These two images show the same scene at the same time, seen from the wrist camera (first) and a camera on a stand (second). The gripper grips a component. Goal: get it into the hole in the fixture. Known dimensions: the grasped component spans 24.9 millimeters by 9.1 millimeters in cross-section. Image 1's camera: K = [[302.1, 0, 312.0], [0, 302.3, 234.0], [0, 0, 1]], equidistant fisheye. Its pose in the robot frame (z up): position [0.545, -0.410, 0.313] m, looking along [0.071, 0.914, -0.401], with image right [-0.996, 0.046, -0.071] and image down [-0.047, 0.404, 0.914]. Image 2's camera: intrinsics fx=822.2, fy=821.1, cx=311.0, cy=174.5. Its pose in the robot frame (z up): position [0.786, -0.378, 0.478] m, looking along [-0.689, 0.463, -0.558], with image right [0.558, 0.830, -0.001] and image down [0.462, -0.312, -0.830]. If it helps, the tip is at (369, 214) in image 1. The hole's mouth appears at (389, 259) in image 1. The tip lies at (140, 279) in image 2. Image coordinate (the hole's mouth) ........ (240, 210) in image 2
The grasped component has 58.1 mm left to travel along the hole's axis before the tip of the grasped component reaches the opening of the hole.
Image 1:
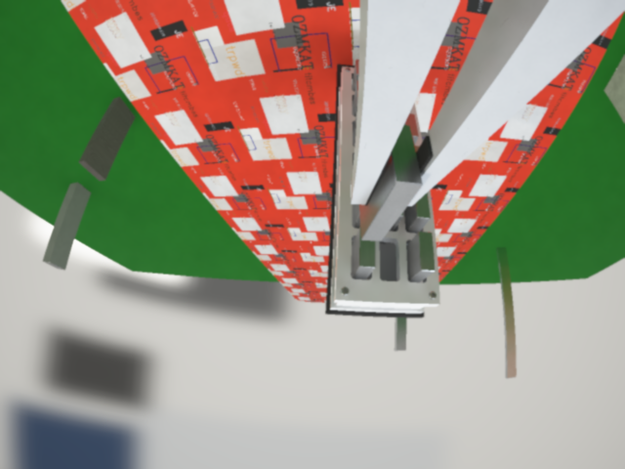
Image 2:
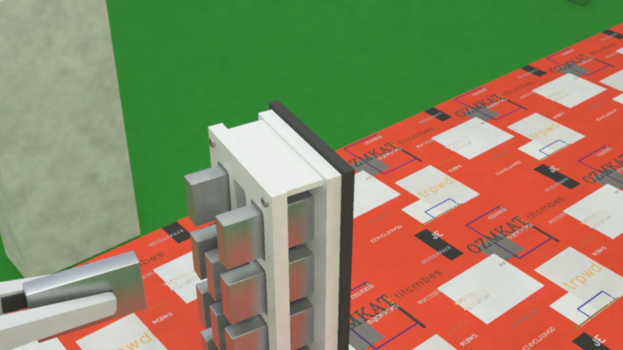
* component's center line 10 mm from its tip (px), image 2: (117, 286)
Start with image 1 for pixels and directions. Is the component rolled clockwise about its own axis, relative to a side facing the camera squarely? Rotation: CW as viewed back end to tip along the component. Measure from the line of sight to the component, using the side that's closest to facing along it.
no
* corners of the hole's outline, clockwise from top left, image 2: (233, 177), (245, 191), (248, 241), (236, 227)
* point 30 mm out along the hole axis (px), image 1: (404, 241)
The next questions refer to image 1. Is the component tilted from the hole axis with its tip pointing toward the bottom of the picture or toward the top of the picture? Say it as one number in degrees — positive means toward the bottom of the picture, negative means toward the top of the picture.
0
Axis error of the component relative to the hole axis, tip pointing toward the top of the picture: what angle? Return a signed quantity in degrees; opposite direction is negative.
0
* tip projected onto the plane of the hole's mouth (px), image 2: (265, 237)
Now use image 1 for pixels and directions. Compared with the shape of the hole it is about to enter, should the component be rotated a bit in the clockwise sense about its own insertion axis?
Yes
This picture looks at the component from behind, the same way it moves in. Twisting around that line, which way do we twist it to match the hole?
Clockwise.
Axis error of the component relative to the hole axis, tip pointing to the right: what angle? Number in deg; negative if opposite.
-3
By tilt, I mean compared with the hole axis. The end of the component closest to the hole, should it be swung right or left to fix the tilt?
It should be swung right.
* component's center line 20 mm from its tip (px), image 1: (382, 191)
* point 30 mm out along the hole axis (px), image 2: (181, 229)
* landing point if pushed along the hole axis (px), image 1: (350, 258)
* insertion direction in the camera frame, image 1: [-0.03, 0.40, 0.92]
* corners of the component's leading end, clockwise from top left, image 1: (358, 190), (377, 191), (381, 241), (361, 240)
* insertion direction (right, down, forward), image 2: [0.87, -0.27, 0.41]
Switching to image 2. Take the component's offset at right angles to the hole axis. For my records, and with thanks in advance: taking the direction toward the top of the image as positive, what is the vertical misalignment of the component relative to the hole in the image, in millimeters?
-15.3 mm
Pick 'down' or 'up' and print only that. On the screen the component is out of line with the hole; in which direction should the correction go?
up
